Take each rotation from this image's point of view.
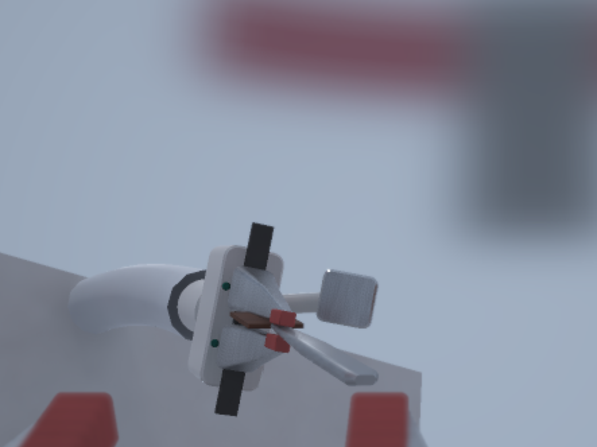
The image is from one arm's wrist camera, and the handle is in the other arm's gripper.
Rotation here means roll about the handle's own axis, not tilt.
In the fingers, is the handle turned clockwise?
No
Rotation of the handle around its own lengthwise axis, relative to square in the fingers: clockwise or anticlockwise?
Anticlockwise
